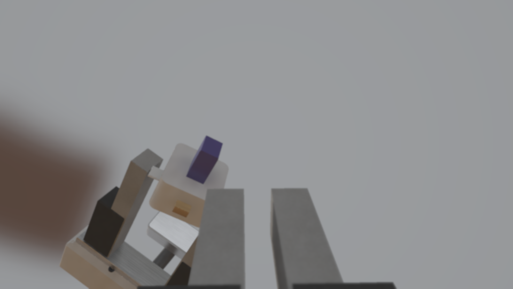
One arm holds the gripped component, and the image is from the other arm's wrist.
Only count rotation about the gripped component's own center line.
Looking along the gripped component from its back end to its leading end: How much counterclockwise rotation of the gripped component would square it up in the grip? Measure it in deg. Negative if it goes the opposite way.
17

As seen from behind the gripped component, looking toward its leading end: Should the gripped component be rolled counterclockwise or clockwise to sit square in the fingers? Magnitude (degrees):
17° counterclockwise
